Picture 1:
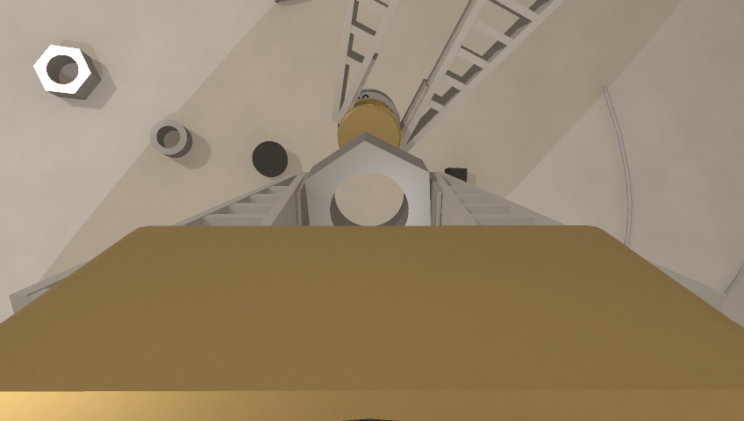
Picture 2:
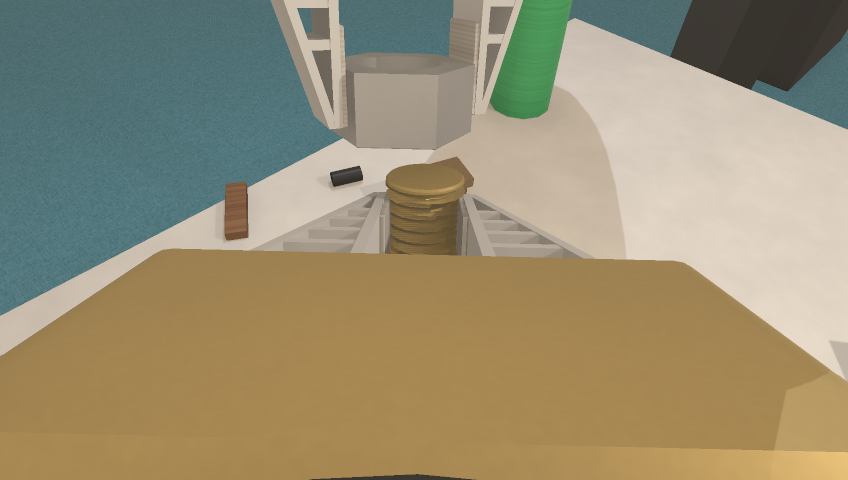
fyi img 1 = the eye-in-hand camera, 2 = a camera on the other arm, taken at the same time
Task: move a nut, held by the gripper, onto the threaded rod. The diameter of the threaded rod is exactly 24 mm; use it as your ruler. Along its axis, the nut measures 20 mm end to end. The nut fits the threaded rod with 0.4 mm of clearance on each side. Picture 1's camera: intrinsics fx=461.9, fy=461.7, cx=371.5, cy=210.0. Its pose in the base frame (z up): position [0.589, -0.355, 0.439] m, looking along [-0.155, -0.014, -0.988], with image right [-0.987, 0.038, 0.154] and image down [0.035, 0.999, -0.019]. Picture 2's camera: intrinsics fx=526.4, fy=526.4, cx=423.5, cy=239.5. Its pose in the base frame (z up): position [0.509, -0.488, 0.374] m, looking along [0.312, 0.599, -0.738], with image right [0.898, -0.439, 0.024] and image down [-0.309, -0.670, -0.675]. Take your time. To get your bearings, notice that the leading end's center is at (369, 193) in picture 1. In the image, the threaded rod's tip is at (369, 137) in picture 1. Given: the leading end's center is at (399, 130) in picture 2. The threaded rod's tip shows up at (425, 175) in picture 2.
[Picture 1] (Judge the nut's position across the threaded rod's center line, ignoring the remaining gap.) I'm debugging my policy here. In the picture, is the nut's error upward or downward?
Downward

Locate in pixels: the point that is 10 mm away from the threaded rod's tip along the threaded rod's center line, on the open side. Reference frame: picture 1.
(369, 142)

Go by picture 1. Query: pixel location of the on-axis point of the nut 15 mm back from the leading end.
(369, 205)

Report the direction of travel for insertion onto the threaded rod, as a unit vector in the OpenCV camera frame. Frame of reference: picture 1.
[-0.01, -0.30, 0.95]

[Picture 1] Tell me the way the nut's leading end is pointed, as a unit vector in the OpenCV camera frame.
[-0.01, -0.30, 0.95]

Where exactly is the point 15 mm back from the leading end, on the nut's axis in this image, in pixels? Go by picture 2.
(399, 81)

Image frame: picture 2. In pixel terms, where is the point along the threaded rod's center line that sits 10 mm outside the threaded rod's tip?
(426, 142)

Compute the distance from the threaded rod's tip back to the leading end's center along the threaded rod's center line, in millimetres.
9

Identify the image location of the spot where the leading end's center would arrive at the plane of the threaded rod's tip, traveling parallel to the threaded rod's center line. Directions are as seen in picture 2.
(399, 157)

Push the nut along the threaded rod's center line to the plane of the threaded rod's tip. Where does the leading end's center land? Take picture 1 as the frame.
(369, 187)

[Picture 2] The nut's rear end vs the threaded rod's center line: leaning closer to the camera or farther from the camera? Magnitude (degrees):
0°
